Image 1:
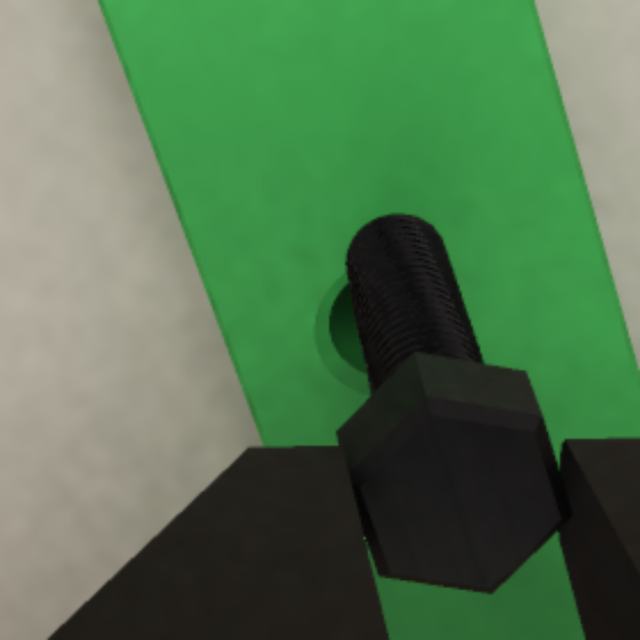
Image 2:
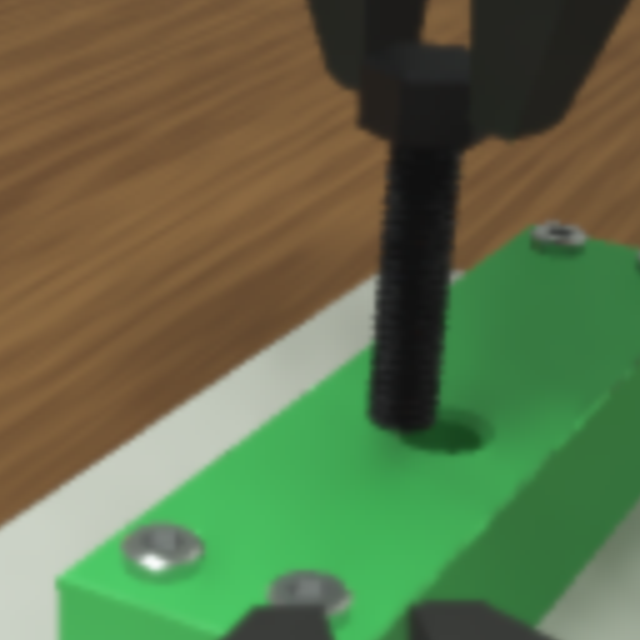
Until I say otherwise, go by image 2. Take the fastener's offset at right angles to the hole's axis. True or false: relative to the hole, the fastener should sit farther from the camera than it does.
True
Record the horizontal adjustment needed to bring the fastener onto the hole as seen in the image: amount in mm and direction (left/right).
3.5 mm right
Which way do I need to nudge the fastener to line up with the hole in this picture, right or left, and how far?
Right, 3.5 mm
